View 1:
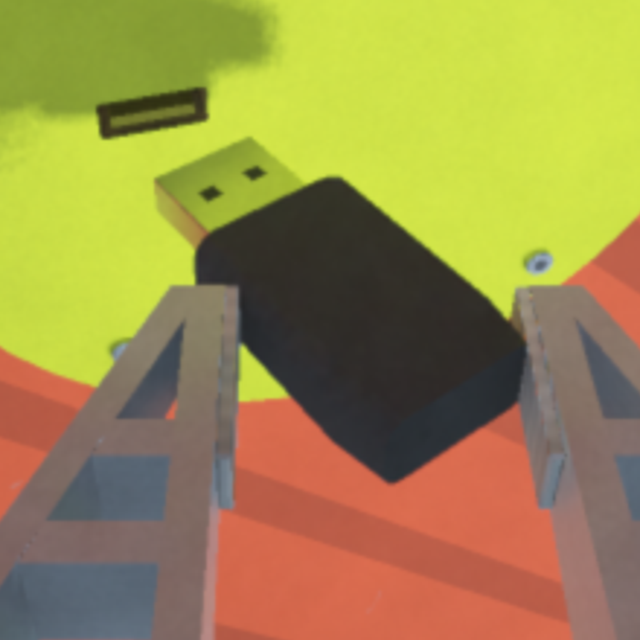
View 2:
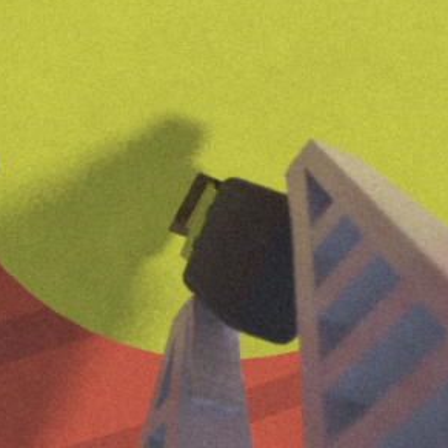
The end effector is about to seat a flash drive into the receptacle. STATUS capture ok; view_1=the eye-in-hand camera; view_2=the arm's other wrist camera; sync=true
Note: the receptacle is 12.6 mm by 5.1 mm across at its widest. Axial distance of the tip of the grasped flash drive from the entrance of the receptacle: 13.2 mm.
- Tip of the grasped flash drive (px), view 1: (203, 172)
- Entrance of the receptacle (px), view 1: (153, 113)
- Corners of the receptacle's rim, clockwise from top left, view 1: (95, 104), (206, 85), (209, 121), (100, 140)
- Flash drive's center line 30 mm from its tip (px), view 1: (388, 345)
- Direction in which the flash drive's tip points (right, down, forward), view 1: [-0.59, -0.46, 0.67]
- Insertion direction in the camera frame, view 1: [-0.27, -0.57, 0.78]
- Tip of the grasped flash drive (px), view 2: (205, 225)
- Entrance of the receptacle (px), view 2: (195, 206)
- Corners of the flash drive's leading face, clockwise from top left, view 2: (207, 186), (232, 196), (204, 264), (178, 255)
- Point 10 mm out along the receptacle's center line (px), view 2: (202, 234)
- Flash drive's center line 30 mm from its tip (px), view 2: (265, 262)
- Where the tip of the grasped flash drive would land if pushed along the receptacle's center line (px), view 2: (196, 189)
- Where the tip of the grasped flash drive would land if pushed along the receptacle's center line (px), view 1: (178, 98)

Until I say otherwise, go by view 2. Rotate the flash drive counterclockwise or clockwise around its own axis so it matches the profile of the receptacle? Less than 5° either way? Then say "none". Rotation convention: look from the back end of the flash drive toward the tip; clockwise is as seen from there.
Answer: none

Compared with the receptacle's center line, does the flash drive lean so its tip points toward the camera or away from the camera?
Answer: Away

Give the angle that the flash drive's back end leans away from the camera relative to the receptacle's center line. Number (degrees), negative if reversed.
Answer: -17

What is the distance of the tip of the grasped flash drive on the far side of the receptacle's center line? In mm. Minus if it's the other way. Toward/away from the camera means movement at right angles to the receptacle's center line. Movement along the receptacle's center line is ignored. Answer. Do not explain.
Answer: -3.2

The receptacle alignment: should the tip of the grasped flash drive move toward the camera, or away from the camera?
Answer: Away

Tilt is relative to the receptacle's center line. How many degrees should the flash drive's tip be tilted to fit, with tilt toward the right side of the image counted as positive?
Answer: 11°

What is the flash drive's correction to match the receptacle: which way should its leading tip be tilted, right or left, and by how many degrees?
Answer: Right, 11 degrees
